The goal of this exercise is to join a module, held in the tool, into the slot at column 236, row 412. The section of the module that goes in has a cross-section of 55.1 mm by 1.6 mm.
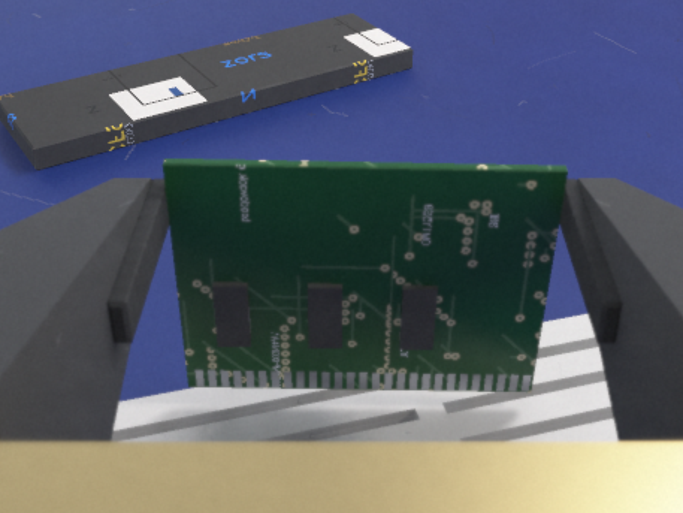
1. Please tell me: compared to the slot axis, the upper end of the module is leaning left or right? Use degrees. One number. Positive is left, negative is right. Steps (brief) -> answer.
Lower end at (360,386)
30 mm back along its center line: (363,237)
If it were straight, that would be at (361,233)
The difference has a component of 1.7 px right
At about 6.92 px/mm, that's 1.7 / 6.92 = 0.2 mm
Its upper end leans asin(0.2 / 30) = 0° that way
=> 0

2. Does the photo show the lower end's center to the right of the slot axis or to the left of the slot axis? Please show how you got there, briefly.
Lower end at (360,386), slot at (236,412)
Gap along the axis ≈ 3.7 mm
Pushed straight in, it lands at (359,403)
Its miss has a component of 123.6 px right
Scale that way ≈ 6.17 px/mm
Offset = 123.6 / 6.17 = 20.0 mm
=> right

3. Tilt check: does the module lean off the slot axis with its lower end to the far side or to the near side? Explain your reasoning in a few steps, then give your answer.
Lower end at (360,386)
30 mm back along its center line: (363,237)
If it were straight, that would be at (361,233)
The difference has a component of 4.6 px to the near side
At about 3.94 px/mm, that's 4.6 / 3.94 = 1.2 mm
Its upper end leans asin(1.2 / 30) = 2° that way, so its lower end points to the far side
=> far side

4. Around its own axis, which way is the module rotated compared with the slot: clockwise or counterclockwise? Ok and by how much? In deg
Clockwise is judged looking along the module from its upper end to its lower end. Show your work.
Across its lower end, its midline runs from (193,384) to (525,389)
Matched to the slot, that would run from (194,419) to (513,357)
So it's rolled about 16° clockwise
=> 16° clockwise
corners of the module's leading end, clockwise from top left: (194,380), (525,385), (526,393), (193,388)
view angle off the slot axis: 46°
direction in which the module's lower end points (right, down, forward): [-0.02, 0.81, 0.59]
